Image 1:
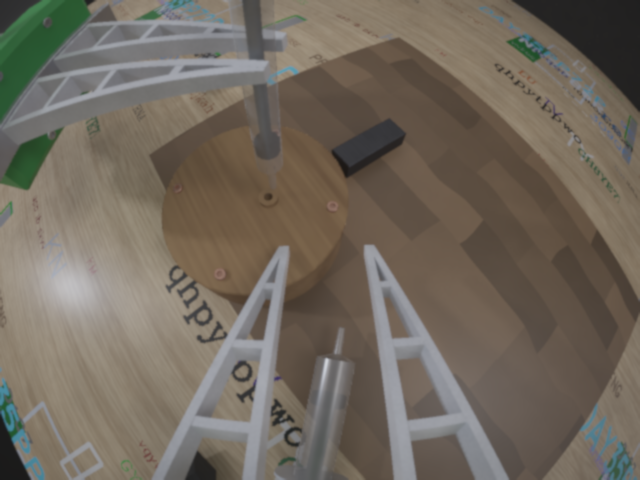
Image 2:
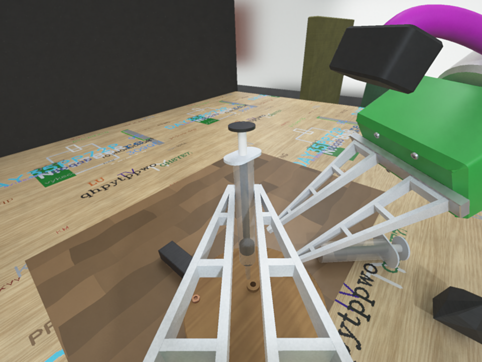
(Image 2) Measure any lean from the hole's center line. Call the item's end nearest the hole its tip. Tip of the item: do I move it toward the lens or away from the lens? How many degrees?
Away from the lens, 2°
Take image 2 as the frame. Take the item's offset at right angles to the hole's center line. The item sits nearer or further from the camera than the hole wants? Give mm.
Further, 2.1 mm.
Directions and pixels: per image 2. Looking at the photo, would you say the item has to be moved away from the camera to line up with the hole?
No
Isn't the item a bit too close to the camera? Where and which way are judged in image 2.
No
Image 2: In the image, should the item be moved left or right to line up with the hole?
Right
